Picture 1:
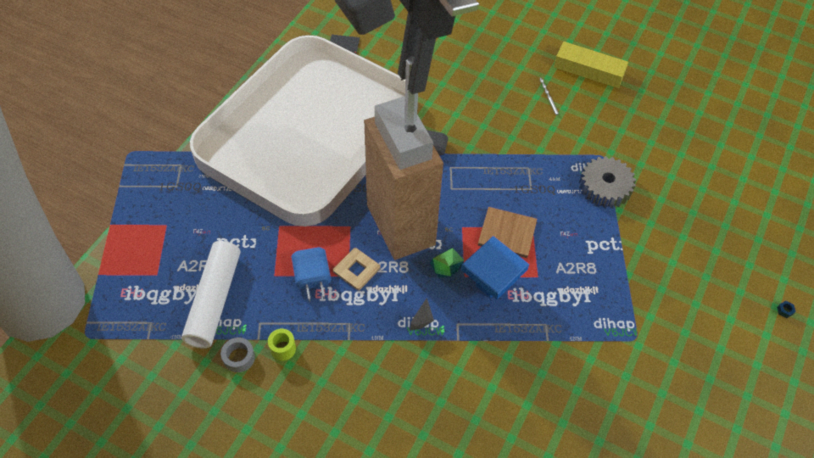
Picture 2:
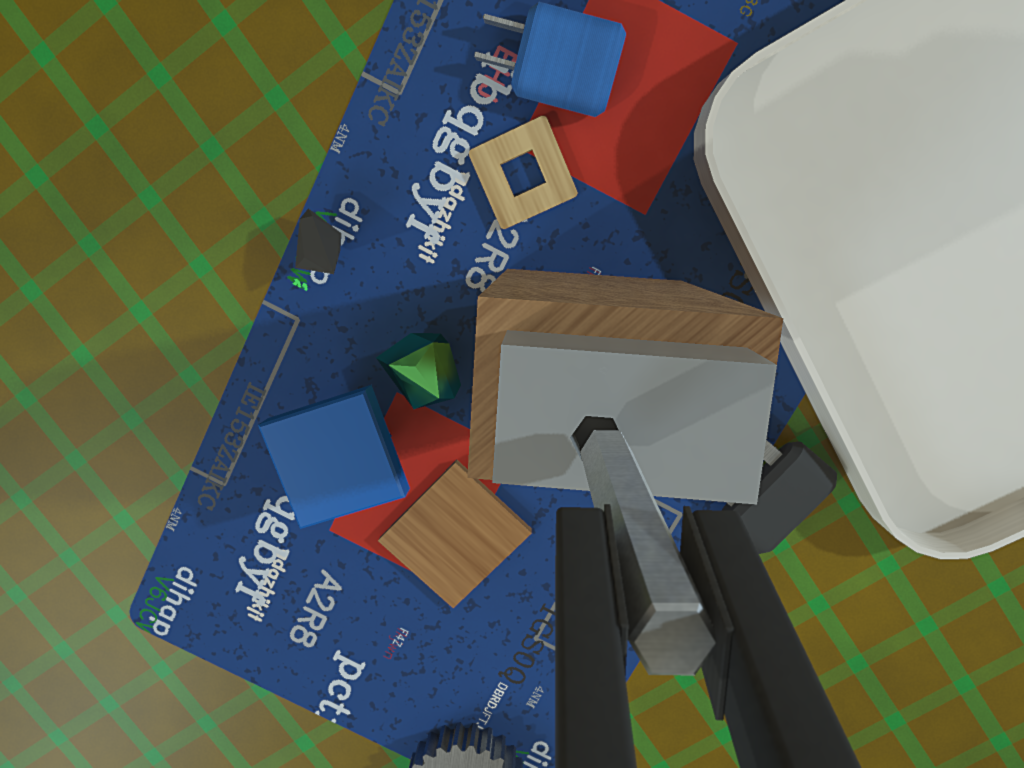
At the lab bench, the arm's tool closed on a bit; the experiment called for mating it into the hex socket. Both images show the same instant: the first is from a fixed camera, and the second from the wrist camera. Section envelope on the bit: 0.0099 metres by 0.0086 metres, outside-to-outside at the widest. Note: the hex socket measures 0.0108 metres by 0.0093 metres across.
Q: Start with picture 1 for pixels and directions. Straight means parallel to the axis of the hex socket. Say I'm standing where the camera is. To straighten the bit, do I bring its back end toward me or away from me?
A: Toward

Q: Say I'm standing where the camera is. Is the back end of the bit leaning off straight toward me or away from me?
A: Away

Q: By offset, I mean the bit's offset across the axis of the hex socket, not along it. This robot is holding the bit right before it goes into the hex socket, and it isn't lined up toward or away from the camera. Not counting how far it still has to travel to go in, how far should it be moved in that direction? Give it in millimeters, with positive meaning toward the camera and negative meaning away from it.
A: +1 mm

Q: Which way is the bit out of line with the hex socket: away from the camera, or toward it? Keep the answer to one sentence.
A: It is out of line away from the camera.

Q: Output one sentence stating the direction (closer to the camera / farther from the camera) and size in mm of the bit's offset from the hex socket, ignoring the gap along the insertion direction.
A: The bit is 1 mm farther from the camera.

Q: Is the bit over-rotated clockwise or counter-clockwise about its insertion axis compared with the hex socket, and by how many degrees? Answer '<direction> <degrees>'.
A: counter-clockwise 3.8
